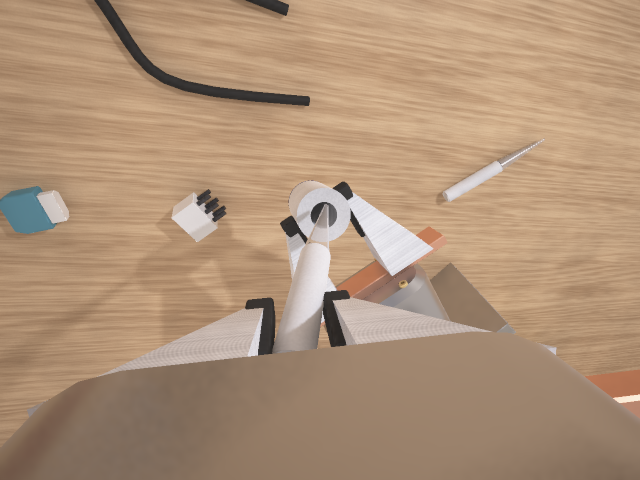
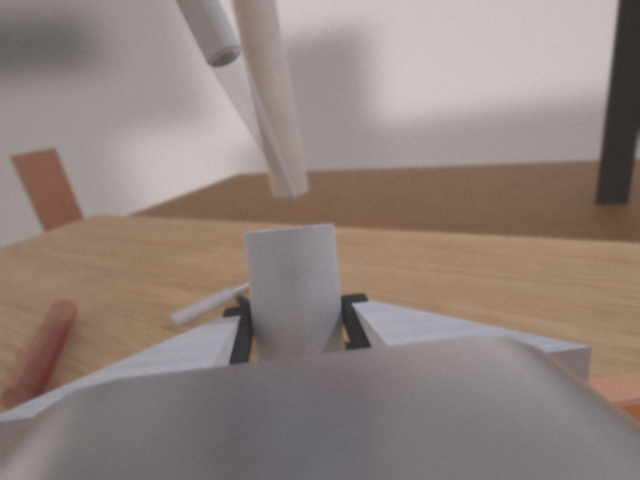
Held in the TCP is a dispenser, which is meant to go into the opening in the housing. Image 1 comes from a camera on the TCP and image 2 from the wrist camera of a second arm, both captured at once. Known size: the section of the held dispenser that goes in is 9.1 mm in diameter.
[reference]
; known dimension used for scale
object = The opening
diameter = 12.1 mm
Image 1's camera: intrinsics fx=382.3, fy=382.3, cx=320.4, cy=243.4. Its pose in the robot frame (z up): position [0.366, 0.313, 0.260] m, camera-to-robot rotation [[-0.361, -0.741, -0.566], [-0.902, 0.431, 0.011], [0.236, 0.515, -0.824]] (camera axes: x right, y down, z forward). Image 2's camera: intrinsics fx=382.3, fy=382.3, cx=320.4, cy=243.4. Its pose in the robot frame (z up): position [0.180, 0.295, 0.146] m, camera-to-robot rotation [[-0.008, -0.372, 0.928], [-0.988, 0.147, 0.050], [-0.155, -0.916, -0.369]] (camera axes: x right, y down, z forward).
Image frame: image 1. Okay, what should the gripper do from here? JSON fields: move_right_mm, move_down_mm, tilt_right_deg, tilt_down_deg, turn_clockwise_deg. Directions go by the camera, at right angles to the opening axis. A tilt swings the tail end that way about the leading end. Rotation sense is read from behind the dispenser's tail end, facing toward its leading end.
{"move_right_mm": 0.4, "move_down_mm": 5.2, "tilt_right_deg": 15, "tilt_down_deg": -15, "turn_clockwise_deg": 0}
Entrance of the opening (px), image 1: [323, 215]
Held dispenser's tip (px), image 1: [326, 206]
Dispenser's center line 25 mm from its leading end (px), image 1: [320, 233]
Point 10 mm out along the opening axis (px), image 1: [328, 219]
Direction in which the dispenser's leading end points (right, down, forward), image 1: [0.10, -0.48, 0.87]
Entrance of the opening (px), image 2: [288, 228]
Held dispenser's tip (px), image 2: [294, 200]
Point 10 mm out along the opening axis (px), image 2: [285, 191]
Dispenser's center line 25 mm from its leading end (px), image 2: [253, 116]
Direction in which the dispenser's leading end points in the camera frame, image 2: [0.43, 0.89, 0.17]
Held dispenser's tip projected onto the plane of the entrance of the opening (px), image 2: [297, 227]
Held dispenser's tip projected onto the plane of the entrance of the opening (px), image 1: [323, 203]
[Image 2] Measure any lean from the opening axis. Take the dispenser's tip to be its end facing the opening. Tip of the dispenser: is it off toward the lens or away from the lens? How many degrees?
Away from the lens, 5°
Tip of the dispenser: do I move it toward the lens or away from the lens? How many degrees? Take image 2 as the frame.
Toward the lens, 5°
